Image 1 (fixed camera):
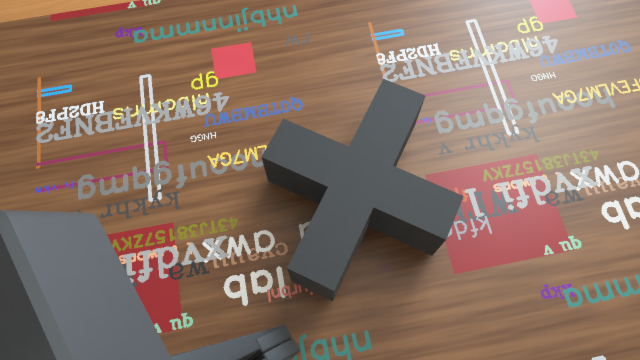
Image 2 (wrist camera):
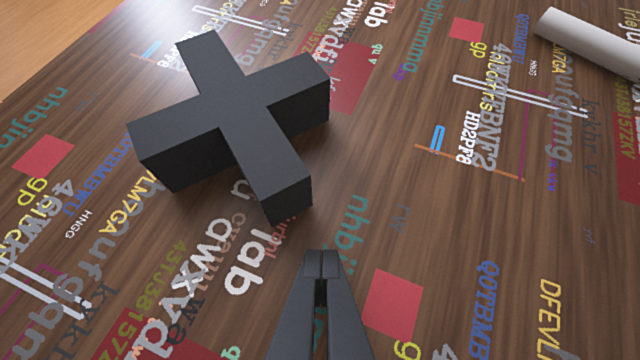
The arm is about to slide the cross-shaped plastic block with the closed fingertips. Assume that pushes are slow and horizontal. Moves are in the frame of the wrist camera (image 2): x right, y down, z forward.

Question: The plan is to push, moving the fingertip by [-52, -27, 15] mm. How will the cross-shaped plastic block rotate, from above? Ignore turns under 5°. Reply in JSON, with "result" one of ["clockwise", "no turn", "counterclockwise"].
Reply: {"result": "clockwise"}

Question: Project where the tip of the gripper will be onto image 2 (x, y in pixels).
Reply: [208, 194]

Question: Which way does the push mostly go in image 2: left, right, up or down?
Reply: left
